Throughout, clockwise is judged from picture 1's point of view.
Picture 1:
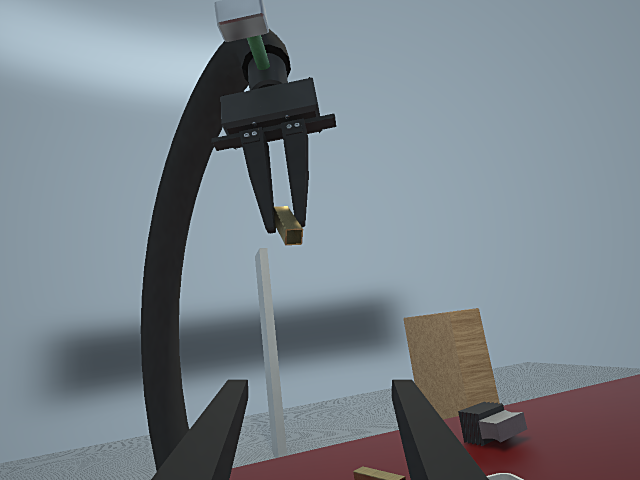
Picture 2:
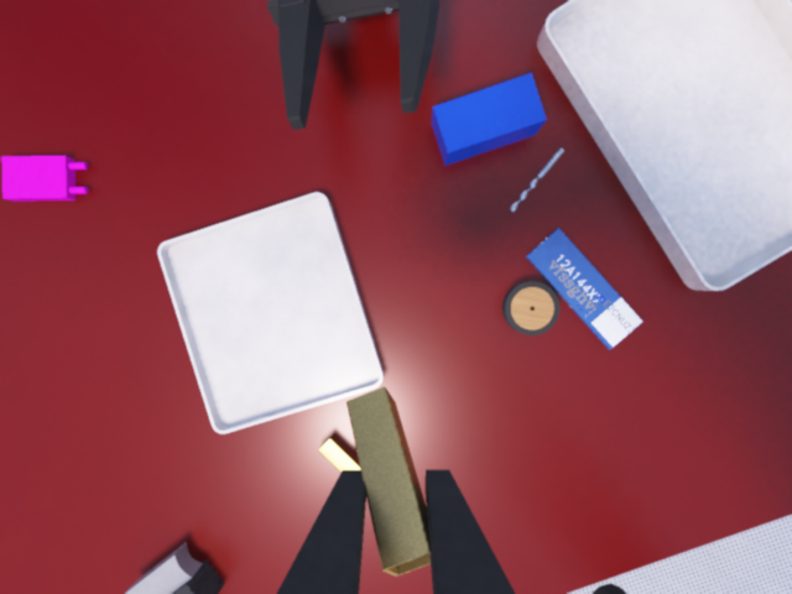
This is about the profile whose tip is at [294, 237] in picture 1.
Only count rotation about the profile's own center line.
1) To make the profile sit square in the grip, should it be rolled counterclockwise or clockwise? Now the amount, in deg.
Counterclockwise, 16°
